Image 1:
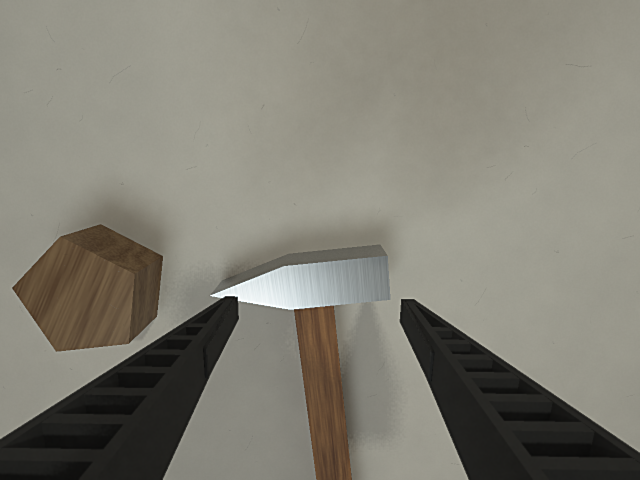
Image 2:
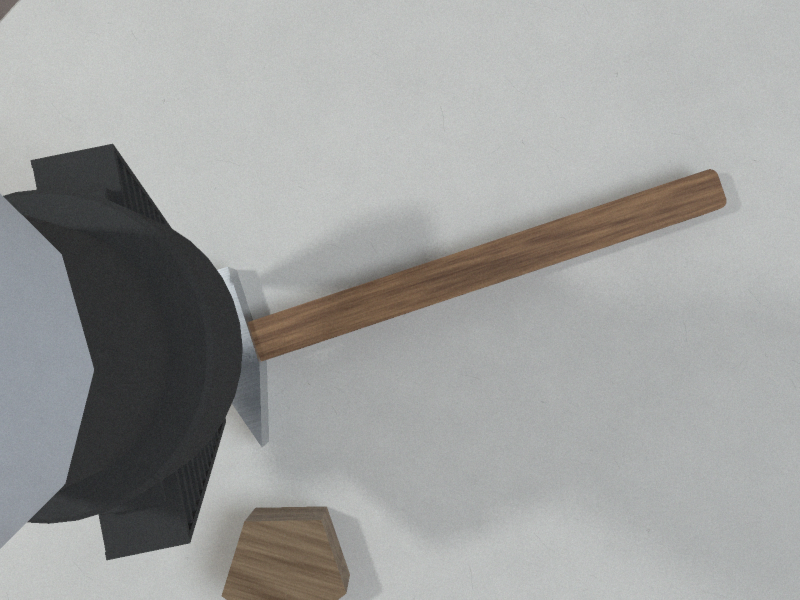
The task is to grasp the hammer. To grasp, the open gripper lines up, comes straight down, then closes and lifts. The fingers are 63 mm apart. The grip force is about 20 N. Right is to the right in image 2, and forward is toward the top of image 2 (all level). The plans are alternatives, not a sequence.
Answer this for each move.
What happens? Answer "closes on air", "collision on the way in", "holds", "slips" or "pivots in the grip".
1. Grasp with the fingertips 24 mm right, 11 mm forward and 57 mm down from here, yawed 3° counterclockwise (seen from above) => holds
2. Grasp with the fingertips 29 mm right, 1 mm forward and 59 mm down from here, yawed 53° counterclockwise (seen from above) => collision on the way in
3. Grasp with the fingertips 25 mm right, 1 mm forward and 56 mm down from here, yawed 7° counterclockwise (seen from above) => holds
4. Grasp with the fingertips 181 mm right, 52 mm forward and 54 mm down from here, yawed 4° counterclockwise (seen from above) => pivots in the grip
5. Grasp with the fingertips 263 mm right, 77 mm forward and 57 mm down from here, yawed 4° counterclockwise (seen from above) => closes on air
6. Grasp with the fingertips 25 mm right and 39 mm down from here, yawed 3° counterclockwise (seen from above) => closes on air
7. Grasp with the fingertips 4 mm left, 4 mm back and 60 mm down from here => collision on the way in
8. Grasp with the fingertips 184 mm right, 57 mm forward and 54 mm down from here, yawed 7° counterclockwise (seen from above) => pivots in the grip
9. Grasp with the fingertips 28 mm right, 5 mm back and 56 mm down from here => holds
